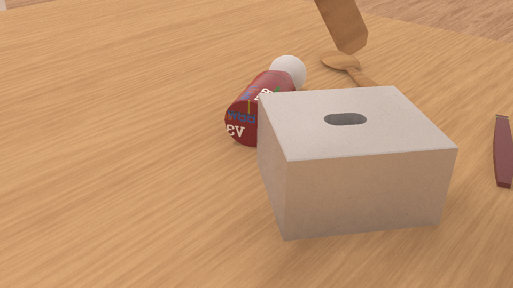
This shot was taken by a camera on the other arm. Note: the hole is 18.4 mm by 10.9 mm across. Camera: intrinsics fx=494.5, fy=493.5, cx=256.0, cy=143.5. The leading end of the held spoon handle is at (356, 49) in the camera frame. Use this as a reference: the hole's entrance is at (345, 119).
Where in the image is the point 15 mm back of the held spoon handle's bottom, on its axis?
(341, 16)
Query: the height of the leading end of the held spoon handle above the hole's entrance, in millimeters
28.8 mm
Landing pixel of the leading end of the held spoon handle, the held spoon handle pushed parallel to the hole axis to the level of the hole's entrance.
(349, 114)
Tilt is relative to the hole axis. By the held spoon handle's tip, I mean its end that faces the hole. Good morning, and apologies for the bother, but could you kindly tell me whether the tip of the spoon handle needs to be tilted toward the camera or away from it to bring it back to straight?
Toward
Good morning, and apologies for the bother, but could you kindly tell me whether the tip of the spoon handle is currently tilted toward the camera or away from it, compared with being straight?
Away
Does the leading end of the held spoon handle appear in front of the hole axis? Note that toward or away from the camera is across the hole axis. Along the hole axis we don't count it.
no
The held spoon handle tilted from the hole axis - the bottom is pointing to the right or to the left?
right
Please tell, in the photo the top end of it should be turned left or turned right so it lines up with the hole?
right
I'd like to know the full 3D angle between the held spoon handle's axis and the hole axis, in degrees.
29 degrees
